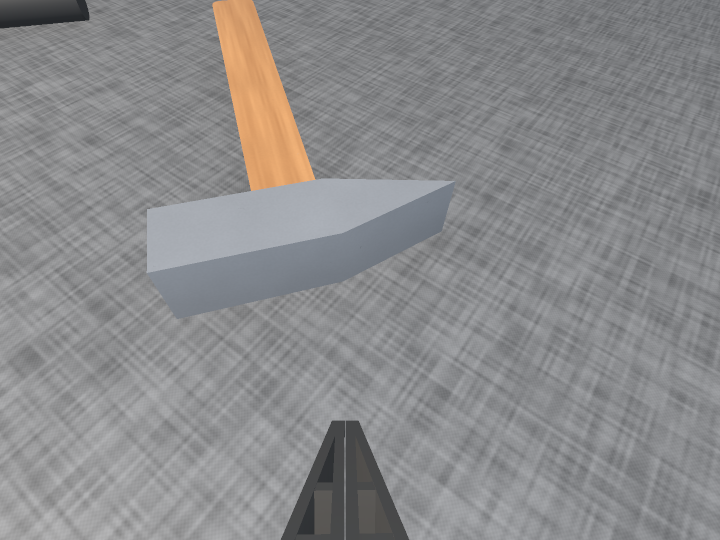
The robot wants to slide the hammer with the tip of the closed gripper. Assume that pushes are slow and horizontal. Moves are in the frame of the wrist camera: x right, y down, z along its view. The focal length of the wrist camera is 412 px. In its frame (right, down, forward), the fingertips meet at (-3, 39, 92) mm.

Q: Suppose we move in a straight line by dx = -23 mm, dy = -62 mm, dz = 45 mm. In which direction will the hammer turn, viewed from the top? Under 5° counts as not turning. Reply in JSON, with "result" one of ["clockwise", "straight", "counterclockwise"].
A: {"result": "straight"}

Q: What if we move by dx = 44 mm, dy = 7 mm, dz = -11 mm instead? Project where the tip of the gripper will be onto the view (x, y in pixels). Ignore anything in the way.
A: (569, 503)

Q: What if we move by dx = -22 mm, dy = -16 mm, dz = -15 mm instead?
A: (223, 396)

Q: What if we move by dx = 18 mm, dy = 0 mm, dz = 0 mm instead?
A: (427, 446)

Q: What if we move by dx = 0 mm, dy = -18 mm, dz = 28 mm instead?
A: (348, 344)

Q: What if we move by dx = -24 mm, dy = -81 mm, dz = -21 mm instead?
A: (197, 23)
